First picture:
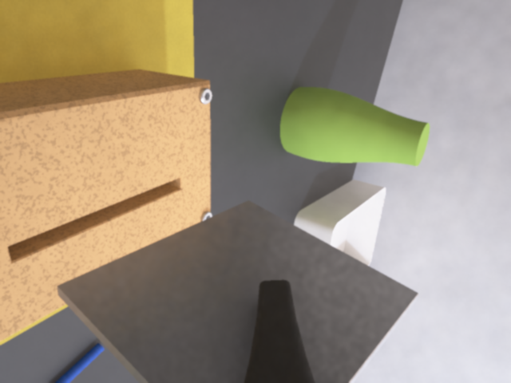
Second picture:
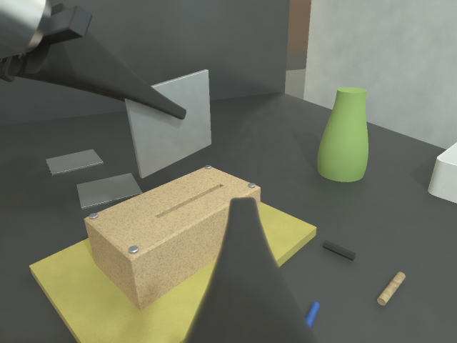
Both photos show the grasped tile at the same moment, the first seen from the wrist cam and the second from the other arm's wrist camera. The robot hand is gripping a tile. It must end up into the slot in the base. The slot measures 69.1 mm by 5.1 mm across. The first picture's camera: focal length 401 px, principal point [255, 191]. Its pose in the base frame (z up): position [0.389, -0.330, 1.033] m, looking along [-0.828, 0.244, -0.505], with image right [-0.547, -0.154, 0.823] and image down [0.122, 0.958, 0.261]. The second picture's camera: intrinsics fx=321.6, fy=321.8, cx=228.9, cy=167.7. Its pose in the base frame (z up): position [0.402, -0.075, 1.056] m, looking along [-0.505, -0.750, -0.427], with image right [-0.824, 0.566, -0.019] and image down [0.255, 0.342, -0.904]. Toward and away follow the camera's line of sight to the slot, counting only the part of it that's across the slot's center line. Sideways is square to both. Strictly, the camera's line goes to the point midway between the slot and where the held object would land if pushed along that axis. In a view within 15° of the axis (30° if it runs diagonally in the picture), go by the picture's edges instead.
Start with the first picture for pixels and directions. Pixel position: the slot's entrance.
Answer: [111, 212]
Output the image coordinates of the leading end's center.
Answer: [171, 238]
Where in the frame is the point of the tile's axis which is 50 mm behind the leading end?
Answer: [314, 339]
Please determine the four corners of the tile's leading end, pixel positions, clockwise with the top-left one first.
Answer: [56, 285], [248, 200], [247, 207], [57, 294]
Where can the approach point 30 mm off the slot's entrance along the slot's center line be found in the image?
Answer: [173, 239]
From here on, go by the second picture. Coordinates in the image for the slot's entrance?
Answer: [191, 199]
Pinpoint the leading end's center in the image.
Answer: [178, 159]
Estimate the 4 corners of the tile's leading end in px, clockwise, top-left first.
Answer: [140, 177], [208, 143], [211, 144], [142, 178]
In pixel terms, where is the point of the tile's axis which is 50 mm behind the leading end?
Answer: [171, 97]
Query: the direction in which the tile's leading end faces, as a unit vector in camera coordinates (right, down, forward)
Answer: [0.00, 0.83, 0.56]
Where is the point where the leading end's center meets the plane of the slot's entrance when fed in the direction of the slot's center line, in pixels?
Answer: [182, 199]
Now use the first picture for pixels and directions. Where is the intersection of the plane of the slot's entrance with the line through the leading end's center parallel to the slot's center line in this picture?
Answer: [95, 204]
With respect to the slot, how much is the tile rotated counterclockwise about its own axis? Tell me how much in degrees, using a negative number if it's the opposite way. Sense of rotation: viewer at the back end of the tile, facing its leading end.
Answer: 0
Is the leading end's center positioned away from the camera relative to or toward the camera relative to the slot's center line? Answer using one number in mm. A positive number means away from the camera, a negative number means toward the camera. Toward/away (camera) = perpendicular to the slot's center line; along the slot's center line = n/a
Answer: -8
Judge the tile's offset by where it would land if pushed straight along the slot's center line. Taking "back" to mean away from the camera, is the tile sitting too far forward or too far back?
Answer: too far forward
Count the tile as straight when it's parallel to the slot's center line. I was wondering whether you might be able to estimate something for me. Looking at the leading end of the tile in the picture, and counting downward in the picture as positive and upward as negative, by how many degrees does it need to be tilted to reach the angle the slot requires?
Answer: +9°
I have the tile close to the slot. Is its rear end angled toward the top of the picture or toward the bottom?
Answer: Bottom
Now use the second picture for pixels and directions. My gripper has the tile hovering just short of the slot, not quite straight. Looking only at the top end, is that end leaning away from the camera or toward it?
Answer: Toward the camera.
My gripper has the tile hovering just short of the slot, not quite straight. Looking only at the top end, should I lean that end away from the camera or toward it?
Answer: Away from the camera.
